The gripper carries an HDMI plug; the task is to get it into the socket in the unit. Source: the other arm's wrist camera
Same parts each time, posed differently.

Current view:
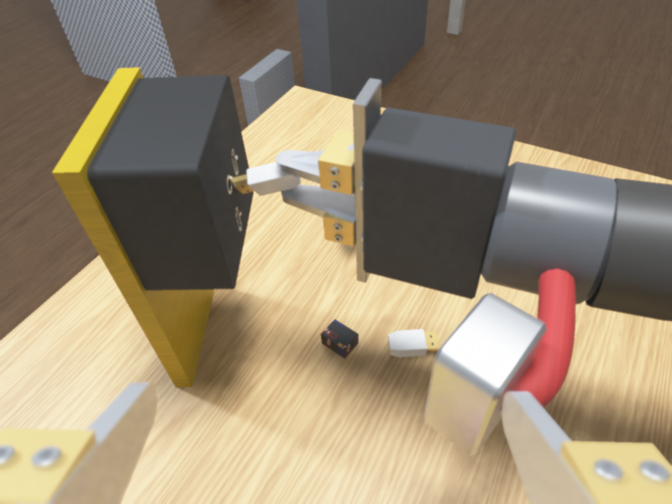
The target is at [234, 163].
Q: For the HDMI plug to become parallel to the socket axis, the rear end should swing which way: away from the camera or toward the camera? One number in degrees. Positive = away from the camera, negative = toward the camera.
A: 10
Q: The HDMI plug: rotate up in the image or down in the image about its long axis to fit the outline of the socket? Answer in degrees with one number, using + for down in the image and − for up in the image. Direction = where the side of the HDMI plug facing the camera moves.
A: -26
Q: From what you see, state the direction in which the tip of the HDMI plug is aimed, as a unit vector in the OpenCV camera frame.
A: [-0.95, 0.19, 0.23]

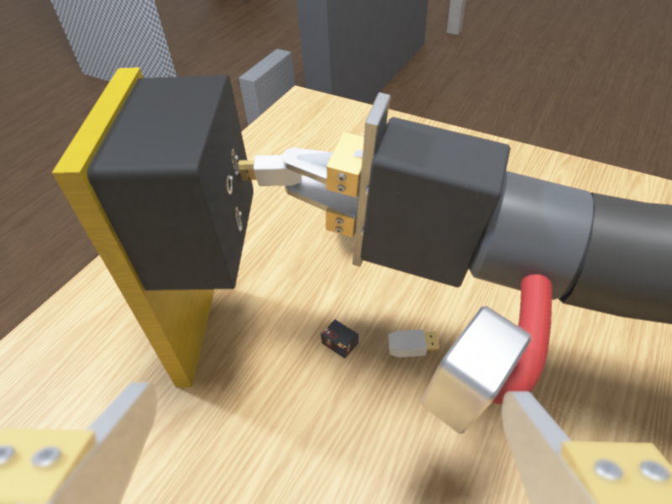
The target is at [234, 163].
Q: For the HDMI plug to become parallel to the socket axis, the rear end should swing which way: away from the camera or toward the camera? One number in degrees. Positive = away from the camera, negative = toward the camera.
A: 0
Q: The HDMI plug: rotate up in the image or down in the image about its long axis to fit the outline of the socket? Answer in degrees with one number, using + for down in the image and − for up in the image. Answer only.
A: -14
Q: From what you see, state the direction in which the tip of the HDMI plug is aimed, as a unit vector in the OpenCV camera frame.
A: [-1.00, 0.02, 0.04]

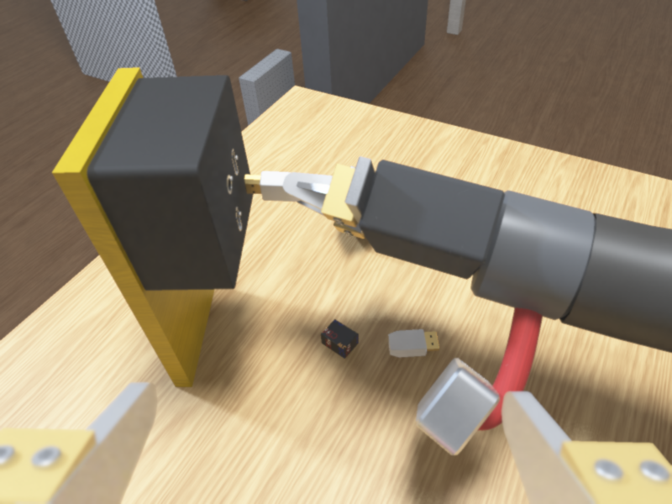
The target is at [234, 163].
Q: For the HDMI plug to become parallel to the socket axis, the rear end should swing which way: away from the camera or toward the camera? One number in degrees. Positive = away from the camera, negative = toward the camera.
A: -3
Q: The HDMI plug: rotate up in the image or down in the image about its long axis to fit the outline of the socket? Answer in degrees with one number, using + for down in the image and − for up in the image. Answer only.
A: -15
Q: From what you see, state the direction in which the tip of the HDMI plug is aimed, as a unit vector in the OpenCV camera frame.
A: [-1.00, -0.04, -0.02]

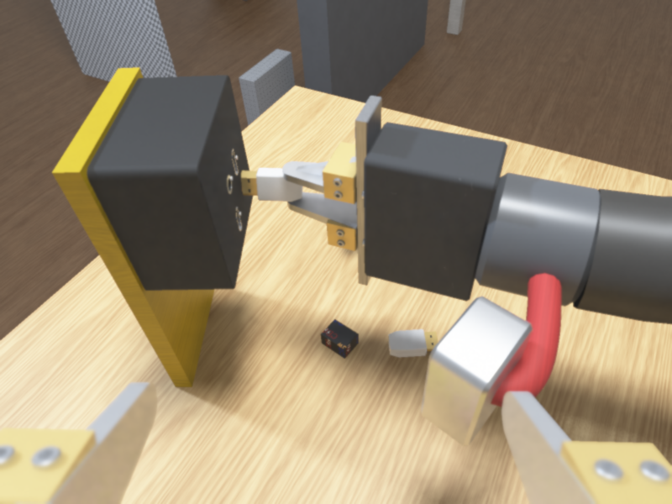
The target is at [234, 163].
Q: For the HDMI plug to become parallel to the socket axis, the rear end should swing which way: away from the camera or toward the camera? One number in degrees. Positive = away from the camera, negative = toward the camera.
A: -2
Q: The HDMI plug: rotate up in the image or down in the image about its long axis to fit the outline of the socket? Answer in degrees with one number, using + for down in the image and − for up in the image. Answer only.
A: 12
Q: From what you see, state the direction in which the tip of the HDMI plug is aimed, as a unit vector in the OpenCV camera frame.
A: [-1.00, -0.03, -0.01]

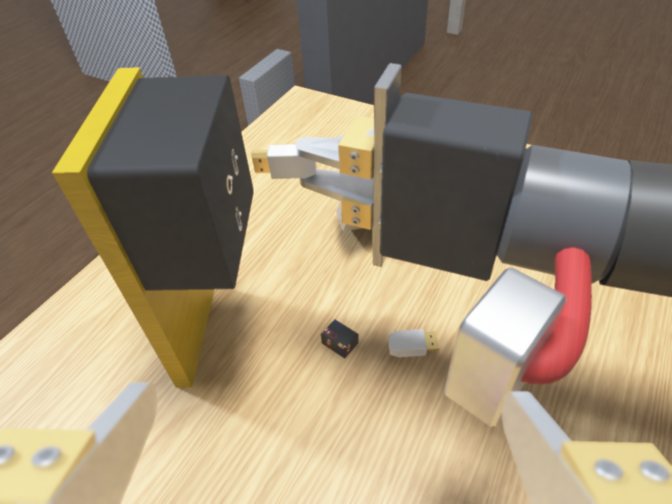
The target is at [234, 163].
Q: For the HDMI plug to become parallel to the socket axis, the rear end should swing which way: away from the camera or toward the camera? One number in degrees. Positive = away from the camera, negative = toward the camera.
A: 0
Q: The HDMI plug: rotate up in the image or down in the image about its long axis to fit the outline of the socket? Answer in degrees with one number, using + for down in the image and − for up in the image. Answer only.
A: 0
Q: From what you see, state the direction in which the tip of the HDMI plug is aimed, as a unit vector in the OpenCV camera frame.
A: [-1.00, 0.02, 0.04]

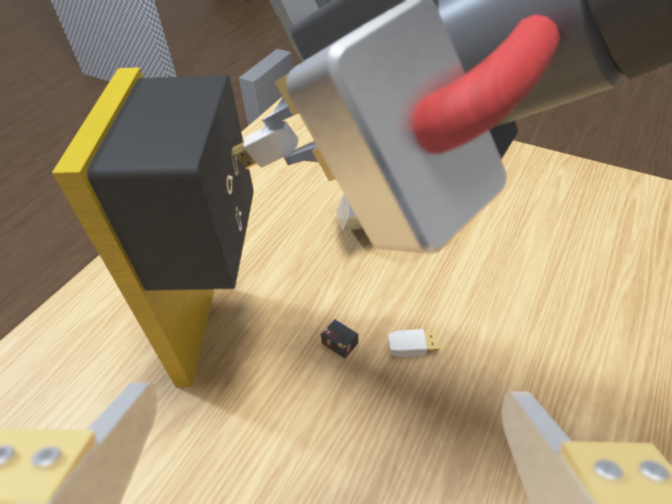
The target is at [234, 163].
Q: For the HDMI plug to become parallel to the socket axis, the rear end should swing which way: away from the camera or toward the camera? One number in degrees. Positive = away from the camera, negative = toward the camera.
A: 18
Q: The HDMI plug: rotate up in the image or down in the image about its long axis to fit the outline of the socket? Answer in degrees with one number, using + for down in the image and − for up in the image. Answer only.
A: 1
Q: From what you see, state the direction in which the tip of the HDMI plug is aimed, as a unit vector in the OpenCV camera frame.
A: [-0.86, 0.33, 0.39]

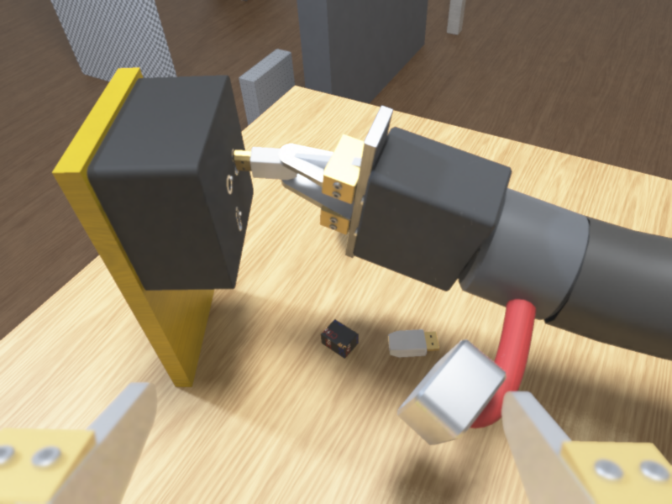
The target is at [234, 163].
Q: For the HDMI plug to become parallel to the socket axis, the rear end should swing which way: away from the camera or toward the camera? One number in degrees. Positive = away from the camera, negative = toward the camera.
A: -4
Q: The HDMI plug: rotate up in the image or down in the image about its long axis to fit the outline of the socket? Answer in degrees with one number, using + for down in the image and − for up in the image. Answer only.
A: -18
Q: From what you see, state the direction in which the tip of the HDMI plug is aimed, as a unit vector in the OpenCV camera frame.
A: [-1.00, -0.06, -0.04]

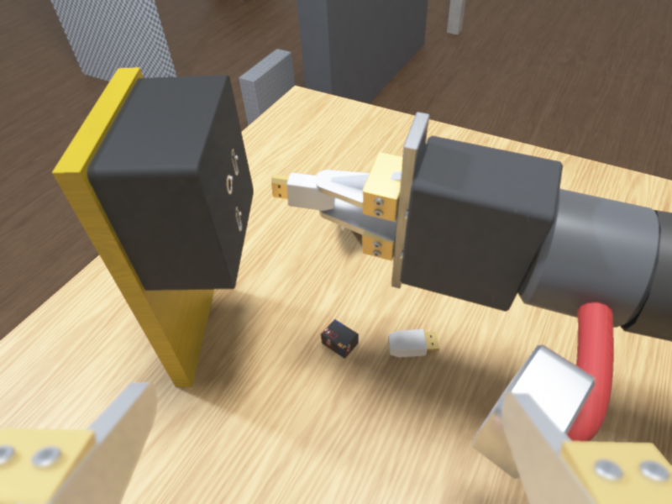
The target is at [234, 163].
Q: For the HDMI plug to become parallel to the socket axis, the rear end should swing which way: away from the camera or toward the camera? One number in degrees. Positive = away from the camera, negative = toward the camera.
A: 4
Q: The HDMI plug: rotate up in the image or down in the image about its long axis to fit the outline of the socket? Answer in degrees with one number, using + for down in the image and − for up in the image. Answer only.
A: 0
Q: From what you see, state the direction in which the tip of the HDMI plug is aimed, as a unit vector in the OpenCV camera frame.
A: [-0.99, -0.15, 0.09]
